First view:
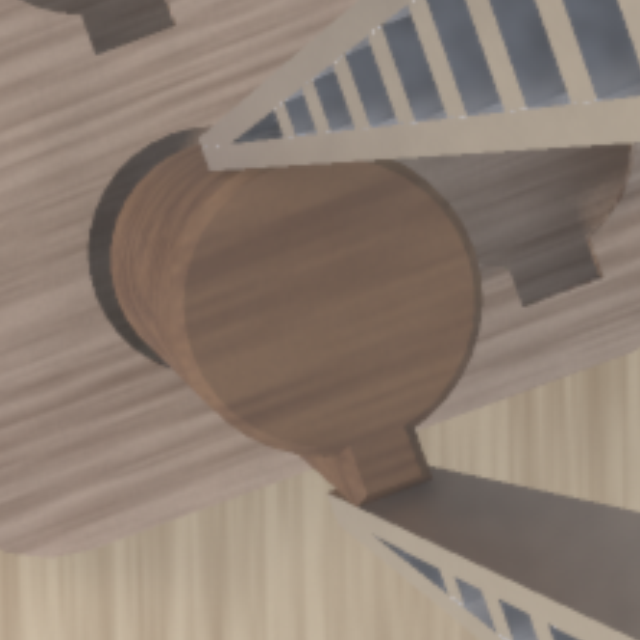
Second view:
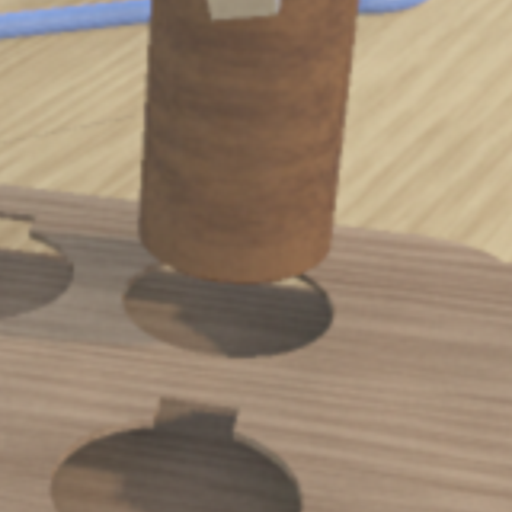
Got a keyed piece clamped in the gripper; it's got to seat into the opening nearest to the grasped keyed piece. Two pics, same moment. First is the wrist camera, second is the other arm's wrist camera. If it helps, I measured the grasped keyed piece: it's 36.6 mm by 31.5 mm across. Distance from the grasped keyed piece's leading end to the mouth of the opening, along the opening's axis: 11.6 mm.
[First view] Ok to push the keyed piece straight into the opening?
Yes. It's lined up and straight, so slide it straight in.
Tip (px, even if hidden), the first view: (226, 257)
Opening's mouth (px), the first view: (212, 251)
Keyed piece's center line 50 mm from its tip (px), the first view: (314, 296)
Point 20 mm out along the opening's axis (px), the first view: (239, 263)
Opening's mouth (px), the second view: (227, 302)
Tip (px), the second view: (233, 241)
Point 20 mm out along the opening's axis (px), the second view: (236, 195)
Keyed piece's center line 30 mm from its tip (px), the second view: (247, 71)
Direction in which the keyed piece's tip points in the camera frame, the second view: [-0.01, 0.88, 0.47]
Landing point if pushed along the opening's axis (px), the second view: (228, 303)
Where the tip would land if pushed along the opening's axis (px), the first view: (211, 251)
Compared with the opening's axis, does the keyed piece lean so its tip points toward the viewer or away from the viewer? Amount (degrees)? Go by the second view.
Toward, 0.2°
